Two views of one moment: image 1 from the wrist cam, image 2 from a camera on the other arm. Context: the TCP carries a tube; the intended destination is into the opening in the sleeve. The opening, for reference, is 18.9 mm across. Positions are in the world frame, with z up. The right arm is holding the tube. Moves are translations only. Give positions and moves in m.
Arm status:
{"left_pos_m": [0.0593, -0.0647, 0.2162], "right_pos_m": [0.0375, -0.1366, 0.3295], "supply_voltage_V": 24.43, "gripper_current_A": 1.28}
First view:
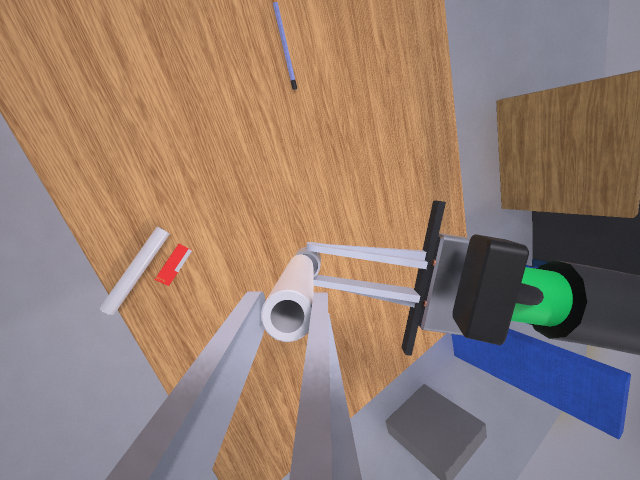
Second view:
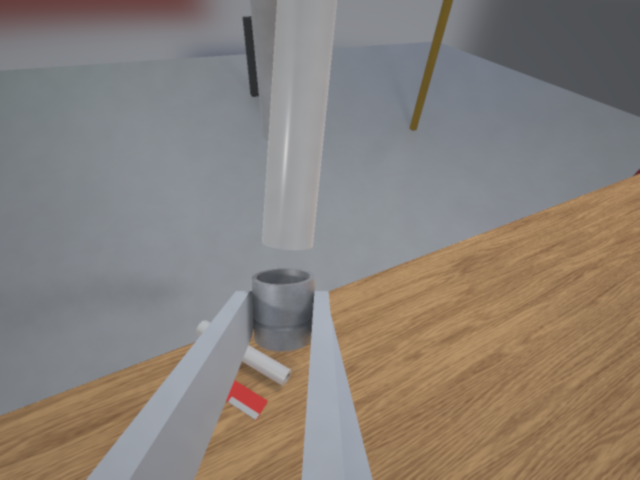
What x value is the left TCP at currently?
0.0593
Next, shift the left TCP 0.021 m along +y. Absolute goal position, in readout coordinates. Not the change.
[0.0593, -0.0437, 0.2162]
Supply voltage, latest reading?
24.43 V
